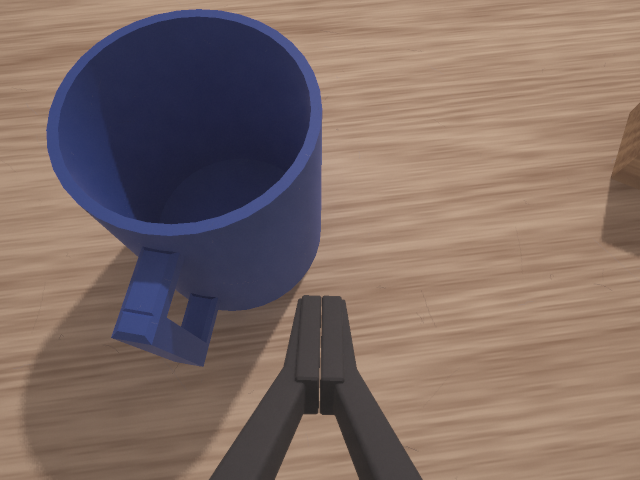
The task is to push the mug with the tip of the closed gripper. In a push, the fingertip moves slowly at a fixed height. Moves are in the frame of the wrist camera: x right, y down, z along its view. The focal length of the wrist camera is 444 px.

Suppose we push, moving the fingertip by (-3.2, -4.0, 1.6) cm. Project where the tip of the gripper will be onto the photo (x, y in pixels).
(220, 179)

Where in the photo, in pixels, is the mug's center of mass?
(218, 204)

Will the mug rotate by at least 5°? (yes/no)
no

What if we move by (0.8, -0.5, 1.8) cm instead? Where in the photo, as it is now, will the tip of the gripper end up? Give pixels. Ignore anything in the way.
(346, 288)

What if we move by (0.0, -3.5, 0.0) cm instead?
(321, 190)
